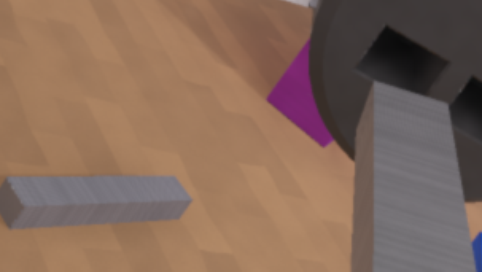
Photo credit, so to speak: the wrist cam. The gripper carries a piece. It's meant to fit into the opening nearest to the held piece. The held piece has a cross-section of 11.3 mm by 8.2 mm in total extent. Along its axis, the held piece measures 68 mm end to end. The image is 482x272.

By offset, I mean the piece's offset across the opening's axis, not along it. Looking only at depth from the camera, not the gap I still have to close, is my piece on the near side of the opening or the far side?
It's on the far side.

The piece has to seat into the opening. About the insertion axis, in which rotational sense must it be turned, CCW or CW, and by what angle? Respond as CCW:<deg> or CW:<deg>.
CW:15

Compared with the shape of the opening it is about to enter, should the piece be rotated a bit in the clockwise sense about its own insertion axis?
Yes

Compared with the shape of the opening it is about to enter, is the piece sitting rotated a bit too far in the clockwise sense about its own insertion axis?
No

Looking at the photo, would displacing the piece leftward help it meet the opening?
No

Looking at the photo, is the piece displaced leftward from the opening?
Yes

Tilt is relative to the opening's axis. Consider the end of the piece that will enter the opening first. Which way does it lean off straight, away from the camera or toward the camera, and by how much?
Away from the camera, 5°
